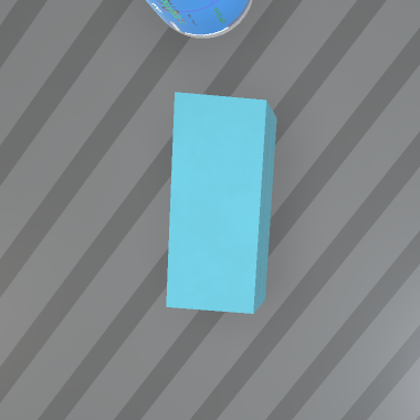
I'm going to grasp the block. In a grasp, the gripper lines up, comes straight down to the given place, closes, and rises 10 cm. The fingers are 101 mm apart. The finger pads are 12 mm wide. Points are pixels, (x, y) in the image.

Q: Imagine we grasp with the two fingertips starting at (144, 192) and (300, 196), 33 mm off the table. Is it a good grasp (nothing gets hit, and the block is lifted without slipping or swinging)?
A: Yes.
